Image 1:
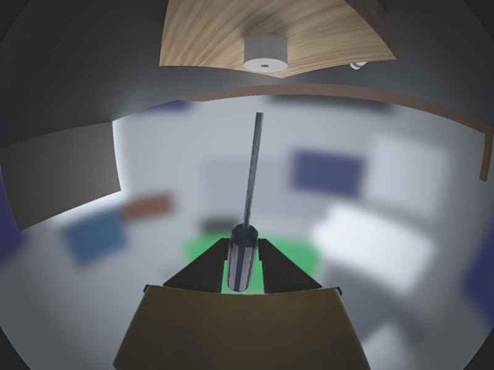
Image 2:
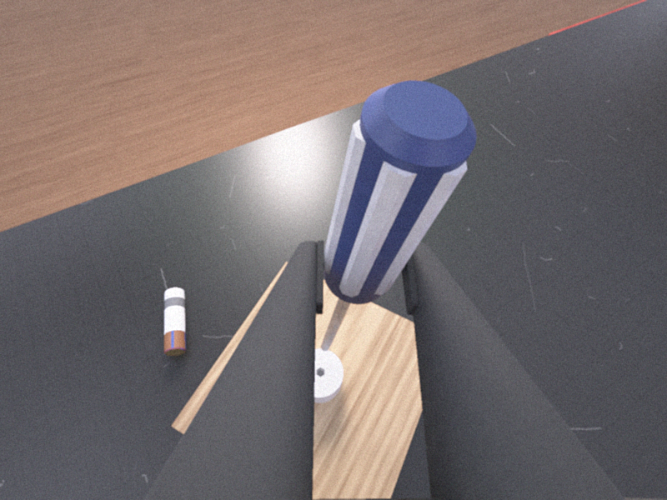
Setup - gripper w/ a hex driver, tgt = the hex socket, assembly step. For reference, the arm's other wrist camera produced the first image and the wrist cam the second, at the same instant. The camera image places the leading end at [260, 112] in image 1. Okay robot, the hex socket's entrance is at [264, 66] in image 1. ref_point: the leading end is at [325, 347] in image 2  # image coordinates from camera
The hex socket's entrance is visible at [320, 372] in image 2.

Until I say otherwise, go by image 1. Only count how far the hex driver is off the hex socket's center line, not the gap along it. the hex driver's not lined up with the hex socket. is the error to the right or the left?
to the left
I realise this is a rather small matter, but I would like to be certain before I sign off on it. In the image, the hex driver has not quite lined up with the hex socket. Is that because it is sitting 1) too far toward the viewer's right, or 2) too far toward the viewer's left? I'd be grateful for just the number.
2
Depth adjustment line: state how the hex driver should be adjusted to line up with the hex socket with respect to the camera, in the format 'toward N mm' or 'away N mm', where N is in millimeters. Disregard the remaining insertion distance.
toward 4 mm
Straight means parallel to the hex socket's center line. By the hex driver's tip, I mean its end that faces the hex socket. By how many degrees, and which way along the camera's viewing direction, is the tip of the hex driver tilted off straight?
3.3° away from the camera
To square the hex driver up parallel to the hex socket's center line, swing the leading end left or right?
left
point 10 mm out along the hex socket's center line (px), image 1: [264, 80]
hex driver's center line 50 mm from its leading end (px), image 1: [250, 186]
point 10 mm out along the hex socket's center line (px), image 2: [320, 367]
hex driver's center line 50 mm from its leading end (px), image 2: [339, 313]
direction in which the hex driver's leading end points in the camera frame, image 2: [-0.13, 0.50, 0.85]
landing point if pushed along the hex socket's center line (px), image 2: [324, 364]
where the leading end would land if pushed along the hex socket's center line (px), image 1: [260, 68]
